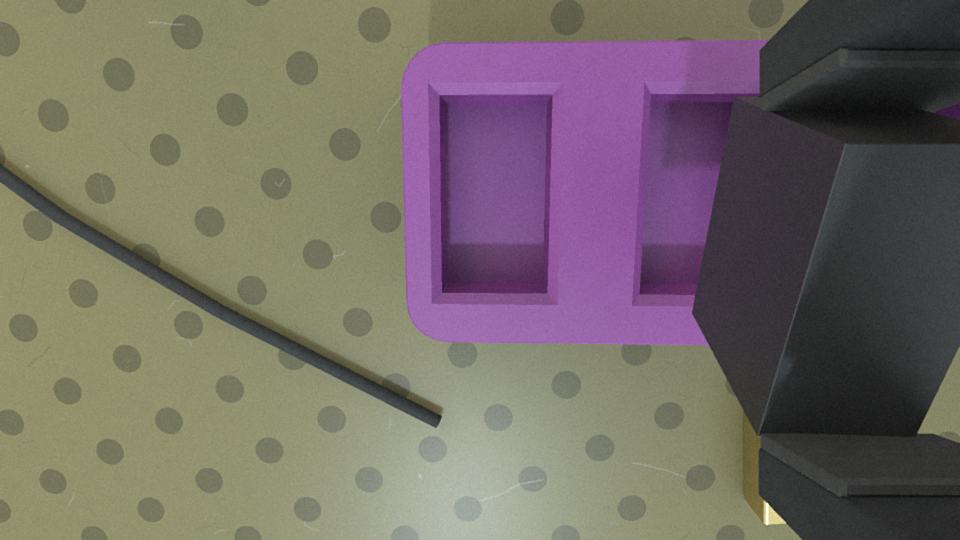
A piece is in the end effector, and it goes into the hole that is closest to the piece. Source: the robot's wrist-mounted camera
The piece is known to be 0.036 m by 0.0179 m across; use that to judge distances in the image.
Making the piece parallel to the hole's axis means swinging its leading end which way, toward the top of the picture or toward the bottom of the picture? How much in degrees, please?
17 degrees down

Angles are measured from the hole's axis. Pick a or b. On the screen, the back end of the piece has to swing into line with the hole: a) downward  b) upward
b

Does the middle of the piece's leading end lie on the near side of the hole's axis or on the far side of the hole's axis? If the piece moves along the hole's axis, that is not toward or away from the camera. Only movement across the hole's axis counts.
far side

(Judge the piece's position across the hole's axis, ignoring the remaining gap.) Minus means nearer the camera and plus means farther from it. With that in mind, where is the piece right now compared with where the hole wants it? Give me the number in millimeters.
+1.2 mm

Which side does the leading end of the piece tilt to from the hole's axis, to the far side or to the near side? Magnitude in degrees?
2 degrees to the far side

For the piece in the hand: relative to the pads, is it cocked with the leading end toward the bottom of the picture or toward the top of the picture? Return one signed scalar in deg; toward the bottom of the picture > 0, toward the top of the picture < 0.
-27
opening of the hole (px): [704, 198]
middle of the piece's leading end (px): [769, 216]
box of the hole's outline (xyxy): [642, 91, 772, 297]
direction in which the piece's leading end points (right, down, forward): [0.09, -0.45, 0.89]
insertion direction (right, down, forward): [0.03, -0.18, 0.98]

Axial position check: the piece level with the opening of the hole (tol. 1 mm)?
no
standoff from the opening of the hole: 23.3 mm
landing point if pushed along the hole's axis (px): [708, 207]
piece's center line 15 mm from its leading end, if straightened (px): [830, 225]
